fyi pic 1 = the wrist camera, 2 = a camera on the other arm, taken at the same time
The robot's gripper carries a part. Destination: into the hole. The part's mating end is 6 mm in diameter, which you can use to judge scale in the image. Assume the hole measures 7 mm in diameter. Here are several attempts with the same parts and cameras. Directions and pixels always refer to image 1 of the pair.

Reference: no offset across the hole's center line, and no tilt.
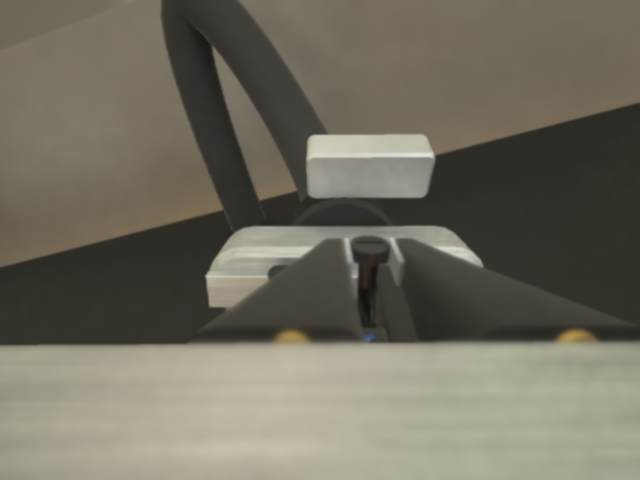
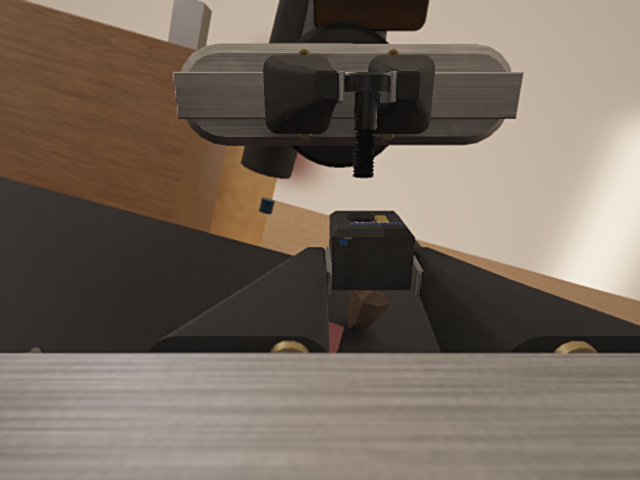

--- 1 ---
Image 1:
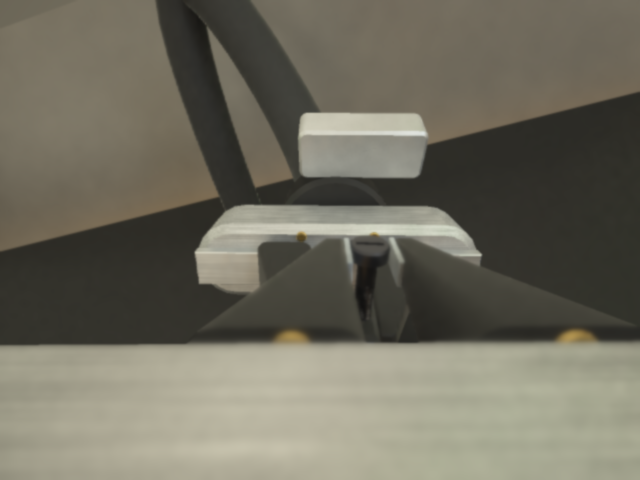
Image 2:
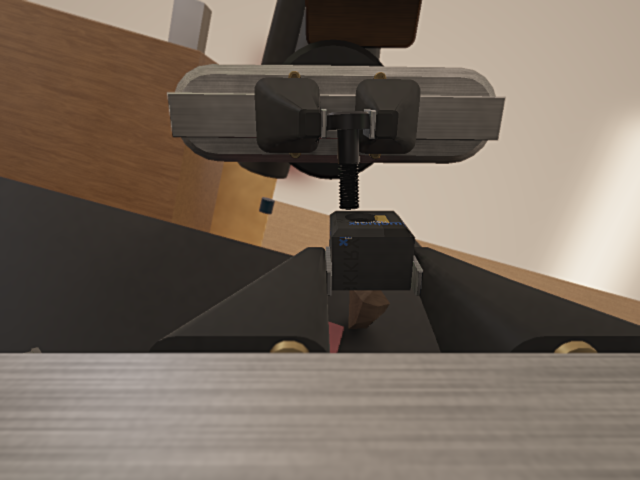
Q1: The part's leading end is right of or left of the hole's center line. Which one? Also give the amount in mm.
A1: 3.5 mm right
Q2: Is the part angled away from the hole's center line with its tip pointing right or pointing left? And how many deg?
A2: 2.5° left
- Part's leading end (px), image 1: x=361, y=315
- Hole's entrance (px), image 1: x=349, y=318
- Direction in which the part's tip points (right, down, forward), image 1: [-0.04, 0.88, 0.48]

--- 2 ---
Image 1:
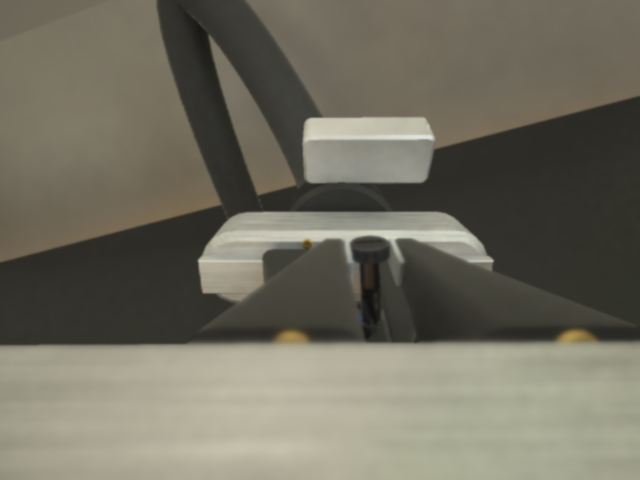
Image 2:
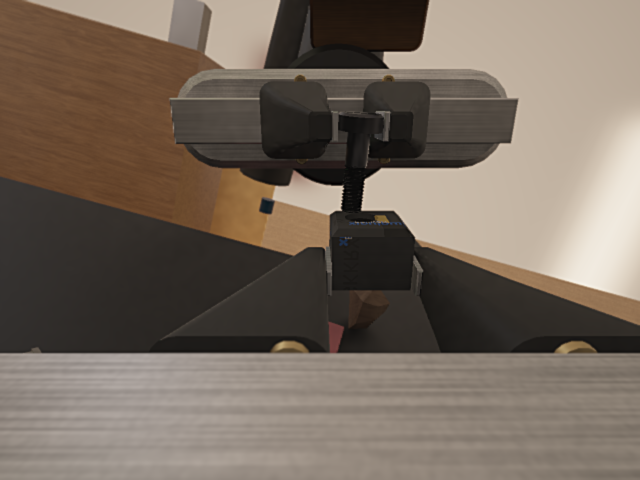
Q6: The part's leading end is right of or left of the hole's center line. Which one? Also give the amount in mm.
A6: 2.9 mm right
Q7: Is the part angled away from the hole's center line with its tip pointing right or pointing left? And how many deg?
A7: 4.3° right
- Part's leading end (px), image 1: x=371, y=321
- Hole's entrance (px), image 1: x=361, y=329
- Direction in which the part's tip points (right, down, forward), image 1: [0.07, 0.94, 0.33]

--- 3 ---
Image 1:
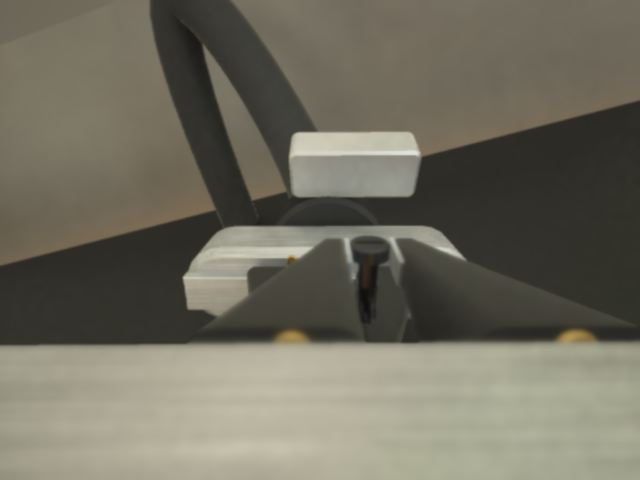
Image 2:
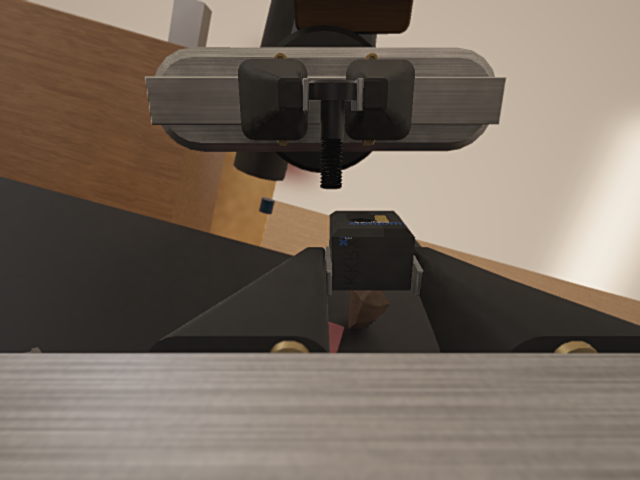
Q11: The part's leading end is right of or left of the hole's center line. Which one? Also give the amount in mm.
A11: 8.3 mm right
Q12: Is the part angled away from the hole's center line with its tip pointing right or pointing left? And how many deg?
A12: 0.3° right
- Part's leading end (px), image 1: x=366, y=318
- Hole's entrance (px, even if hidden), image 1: x=337, y=354
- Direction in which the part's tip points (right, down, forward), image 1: [0.01, 0.92, 0.40]
